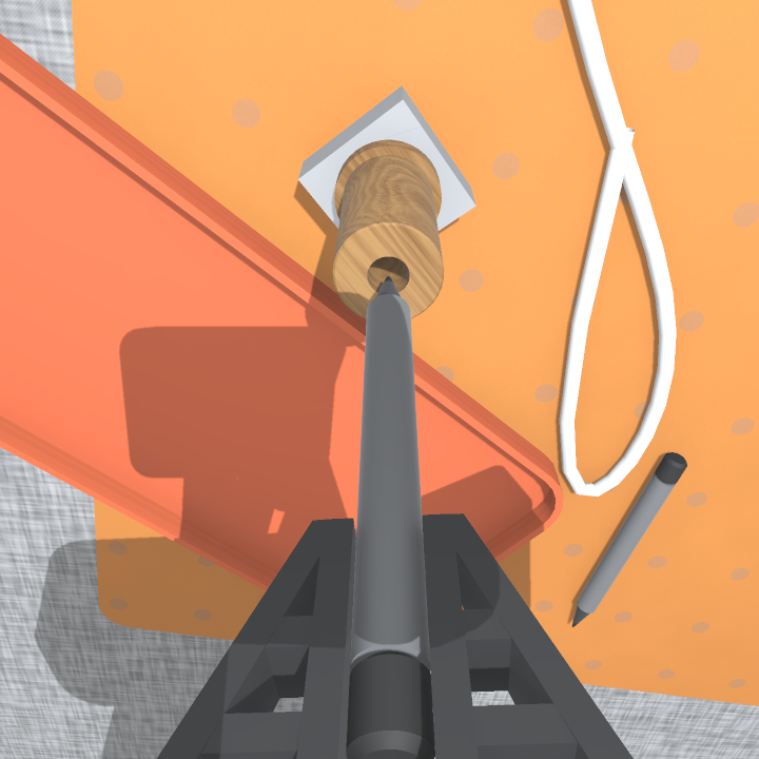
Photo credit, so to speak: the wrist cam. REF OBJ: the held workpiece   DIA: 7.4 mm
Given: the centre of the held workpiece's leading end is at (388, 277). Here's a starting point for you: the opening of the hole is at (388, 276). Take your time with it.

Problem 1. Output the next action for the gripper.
It's lined up and straight, so slide it straight in.
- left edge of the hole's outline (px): (367, 276)
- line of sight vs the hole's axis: 26 deg
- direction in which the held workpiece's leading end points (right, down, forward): [0.01, -0.57, 0.82]
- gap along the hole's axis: 0.7 mm
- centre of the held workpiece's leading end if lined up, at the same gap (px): (388, 277)
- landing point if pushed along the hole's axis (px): (388, 276)
